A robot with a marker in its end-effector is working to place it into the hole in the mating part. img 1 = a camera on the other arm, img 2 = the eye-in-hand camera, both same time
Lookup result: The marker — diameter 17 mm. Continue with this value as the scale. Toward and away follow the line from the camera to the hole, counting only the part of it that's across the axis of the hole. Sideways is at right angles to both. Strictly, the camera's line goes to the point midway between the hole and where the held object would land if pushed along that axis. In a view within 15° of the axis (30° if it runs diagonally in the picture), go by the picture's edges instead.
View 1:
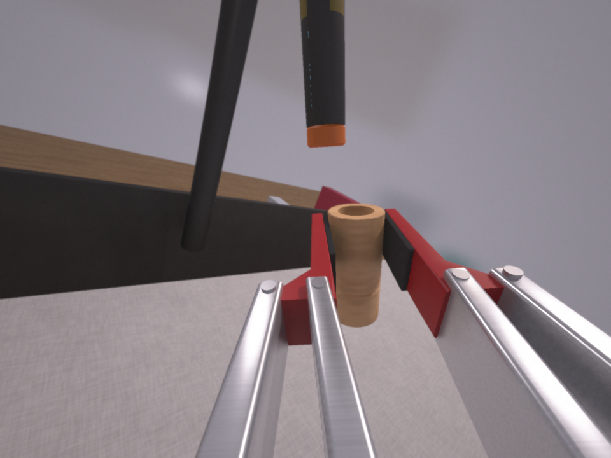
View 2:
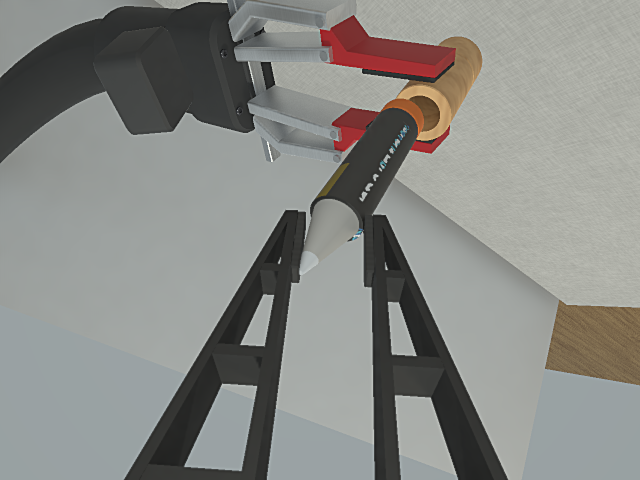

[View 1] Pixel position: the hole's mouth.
(355, 210)
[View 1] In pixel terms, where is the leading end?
(326, 146)
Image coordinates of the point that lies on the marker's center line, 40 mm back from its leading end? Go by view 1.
(323, 40)
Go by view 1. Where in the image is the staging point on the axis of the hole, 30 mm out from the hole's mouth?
(357, 144)
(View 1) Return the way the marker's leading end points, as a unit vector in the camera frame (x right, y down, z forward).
[0.06, 0.95, 0.32]
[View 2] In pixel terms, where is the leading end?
(402, 118)
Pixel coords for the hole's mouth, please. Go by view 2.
(420, 114)
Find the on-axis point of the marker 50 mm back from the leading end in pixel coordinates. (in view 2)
(352, 193)
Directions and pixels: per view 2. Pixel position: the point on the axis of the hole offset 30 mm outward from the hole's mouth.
(397, 148)
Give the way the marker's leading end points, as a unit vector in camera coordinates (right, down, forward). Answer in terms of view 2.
[0.43, -0.65, 0.63]
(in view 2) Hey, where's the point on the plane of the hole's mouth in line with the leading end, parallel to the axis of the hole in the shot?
(426, 85)
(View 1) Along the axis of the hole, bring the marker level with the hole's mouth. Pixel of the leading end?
(327, 210)
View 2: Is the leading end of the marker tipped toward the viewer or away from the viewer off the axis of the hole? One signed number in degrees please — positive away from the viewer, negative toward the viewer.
1.3
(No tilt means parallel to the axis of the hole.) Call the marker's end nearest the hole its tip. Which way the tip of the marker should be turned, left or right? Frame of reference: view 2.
It should be turned to the right.
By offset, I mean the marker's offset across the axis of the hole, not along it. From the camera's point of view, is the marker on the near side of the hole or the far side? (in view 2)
The near side.
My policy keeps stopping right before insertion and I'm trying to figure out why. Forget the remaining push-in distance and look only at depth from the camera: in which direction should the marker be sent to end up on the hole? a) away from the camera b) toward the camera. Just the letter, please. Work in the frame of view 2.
a
